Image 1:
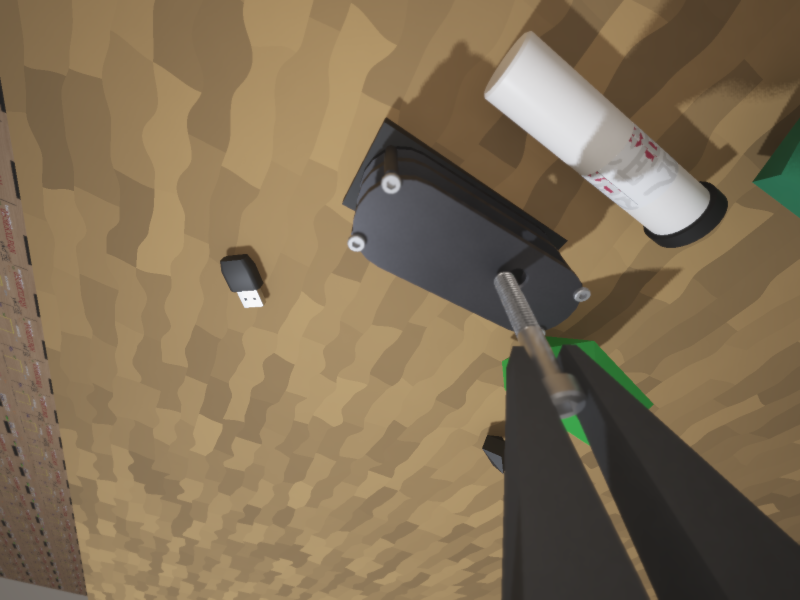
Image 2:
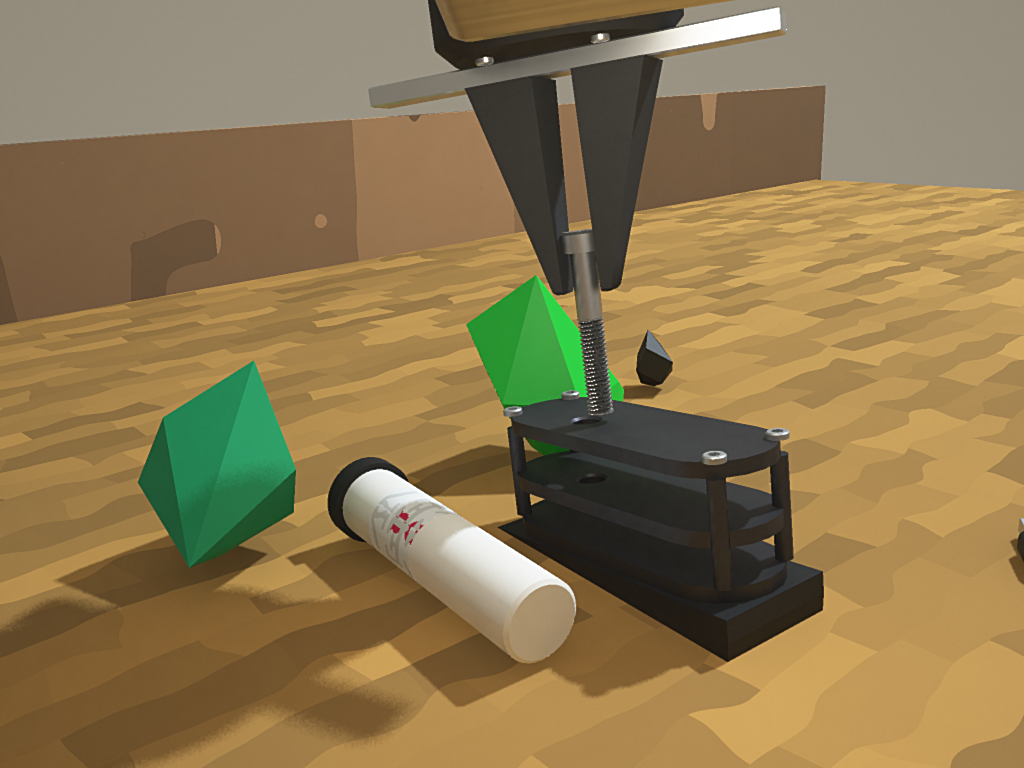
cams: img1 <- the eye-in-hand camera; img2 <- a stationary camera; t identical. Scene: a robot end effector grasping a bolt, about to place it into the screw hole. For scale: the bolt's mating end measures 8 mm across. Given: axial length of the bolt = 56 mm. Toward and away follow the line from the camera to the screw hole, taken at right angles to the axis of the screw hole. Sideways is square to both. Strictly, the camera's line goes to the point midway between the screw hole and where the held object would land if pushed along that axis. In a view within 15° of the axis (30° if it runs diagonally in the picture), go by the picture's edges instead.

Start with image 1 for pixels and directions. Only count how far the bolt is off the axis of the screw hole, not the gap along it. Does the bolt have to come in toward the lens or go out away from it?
out
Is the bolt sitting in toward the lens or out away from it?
in
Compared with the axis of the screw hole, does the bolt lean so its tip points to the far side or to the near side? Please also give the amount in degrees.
Near side, 2°
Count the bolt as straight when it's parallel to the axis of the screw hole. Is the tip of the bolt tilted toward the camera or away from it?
toward
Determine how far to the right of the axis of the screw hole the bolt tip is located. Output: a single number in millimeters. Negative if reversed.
-4.1
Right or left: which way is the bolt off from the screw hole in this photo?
It's off to the left.
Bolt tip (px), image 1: [503, 279]
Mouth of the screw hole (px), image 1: [515, 279]
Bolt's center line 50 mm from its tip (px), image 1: [555, 389]
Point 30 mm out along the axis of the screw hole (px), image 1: [542, 332]
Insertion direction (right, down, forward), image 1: [-0.02, -0.62, 0.79]
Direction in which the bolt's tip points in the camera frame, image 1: [-0.05, -0.63, 0.77]
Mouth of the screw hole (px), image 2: [586, 420]
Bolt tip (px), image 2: [601, 413]
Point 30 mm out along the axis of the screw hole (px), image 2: [576, 325]
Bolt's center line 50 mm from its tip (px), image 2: [582, 249]
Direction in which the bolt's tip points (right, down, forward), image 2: [0.13, 0.97, 0.19]
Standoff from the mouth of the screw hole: 2.7 mm
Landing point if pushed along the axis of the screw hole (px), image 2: [601, 421]
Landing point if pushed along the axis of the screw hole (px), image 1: [502, 275]
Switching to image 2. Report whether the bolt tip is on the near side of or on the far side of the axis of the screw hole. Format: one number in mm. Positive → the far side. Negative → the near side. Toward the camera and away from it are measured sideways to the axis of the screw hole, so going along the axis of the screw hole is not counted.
-3.6
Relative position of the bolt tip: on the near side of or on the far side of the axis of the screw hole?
Near side
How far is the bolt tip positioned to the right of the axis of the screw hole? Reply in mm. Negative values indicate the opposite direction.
4.8
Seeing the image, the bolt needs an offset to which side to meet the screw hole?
The left
